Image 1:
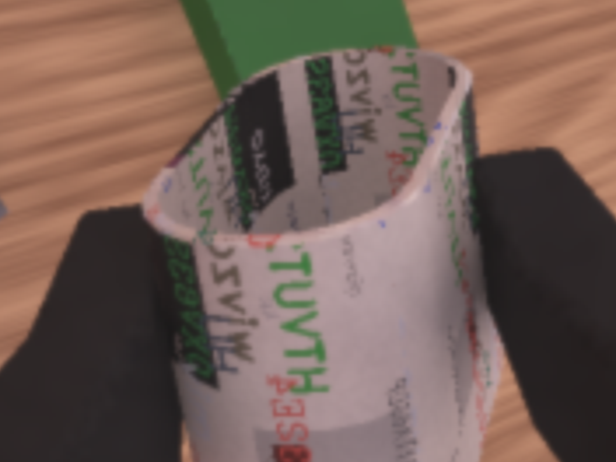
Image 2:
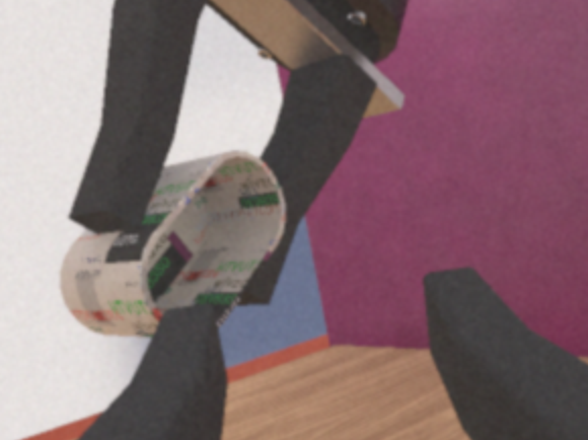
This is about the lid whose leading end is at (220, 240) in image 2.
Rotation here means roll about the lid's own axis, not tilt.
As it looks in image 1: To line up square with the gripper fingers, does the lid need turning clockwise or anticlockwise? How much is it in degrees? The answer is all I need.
Anticlockwise, 19°
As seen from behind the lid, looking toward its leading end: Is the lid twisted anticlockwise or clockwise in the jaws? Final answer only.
Anticlockwise
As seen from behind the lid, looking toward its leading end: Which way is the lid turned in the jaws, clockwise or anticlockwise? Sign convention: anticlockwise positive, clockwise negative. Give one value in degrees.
19
